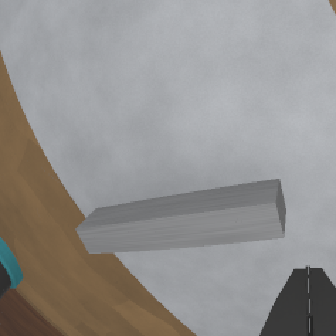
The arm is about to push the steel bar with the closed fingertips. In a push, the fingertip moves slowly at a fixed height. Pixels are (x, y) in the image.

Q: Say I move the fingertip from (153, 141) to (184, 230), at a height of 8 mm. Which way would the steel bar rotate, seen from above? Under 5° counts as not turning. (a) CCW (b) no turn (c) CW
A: c
